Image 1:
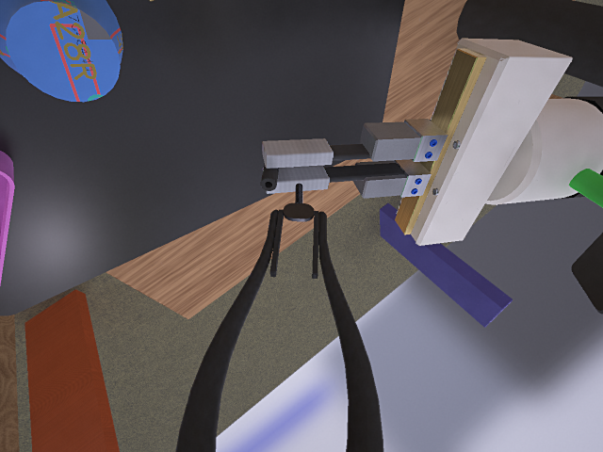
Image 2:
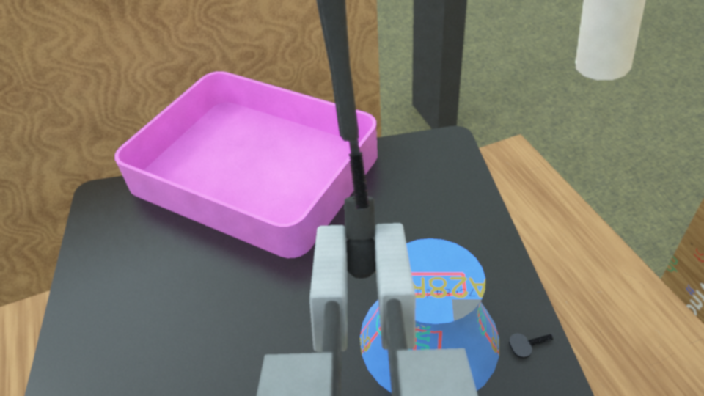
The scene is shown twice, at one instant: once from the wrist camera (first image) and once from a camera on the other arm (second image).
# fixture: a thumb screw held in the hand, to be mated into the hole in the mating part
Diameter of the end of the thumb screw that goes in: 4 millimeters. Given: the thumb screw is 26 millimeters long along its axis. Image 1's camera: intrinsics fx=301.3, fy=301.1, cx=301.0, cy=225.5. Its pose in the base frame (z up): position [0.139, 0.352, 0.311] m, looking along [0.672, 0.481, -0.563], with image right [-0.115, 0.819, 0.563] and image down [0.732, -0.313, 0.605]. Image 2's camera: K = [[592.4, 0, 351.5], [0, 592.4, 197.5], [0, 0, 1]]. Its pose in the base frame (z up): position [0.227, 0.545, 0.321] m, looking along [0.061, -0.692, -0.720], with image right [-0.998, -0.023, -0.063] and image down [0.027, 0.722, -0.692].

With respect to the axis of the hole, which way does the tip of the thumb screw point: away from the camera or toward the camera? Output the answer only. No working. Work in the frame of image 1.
toward

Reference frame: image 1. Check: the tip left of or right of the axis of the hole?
right

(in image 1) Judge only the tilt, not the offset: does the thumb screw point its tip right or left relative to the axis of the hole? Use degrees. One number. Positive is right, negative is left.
-2
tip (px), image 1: (299, 185)
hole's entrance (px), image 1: (268, 184)
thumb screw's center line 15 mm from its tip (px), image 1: (298, 205)
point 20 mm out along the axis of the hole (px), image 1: (264, 208)
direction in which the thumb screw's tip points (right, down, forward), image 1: [0.01, -0.74, 0.67]
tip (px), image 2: (362, 208)
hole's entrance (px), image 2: (359, 198)
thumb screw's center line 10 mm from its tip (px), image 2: (357, 172)
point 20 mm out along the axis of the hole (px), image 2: (356, 130)
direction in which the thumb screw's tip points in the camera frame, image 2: [0.13, 0.97, 0.20]
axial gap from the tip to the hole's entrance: 0.3 mm
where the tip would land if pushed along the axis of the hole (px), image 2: (362, 209)
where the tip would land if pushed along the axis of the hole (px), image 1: (299, 185)

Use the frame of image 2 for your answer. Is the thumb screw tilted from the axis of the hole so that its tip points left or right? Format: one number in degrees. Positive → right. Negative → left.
5

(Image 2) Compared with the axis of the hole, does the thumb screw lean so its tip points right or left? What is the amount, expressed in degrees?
5° right
